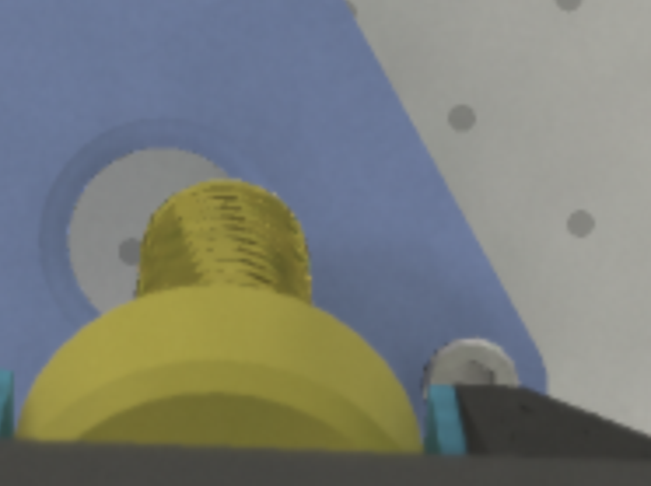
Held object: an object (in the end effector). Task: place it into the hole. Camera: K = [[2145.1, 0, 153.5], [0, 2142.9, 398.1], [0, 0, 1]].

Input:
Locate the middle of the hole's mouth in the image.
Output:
(161,241)

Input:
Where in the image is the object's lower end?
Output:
(224,256)

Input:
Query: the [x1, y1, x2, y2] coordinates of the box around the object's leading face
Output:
[142, 178, 307, 332]

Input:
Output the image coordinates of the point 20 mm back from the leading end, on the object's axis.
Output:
(220,373)

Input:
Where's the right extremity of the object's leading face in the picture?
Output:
(307,257)

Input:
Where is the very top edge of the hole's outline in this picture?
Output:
(161,146)

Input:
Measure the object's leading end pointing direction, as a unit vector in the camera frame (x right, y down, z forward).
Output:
[0.04, -0.42, 0.91]

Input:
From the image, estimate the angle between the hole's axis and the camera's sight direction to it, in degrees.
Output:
2°

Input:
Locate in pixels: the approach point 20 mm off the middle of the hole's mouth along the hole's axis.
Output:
(154,232)

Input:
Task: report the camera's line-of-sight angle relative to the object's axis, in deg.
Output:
21°

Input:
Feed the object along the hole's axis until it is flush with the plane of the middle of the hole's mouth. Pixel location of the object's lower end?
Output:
(224,257)

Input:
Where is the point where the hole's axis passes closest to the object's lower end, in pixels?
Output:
(160,240)

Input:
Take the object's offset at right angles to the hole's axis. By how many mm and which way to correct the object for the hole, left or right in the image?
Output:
4 mm left

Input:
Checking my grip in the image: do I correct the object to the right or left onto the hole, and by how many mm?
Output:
Left, 4 mm

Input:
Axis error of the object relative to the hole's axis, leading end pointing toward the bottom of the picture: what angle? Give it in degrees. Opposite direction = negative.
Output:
-22

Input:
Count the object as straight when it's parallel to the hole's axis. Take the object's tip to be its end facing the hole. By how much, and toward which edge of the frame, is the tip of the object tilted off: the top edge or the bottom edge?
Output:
22° toward the top edge

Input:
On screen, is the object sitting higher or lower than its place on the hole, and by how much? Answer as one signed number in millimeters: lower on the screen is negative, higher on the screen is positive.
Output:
-1 mm

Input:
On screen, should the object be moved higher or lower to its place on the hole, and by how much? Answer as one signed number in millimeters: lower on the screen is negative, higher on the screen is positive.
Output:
+1 mm

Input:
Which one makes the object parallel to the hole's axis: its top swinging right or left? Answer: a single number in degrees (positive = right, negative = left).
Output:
1
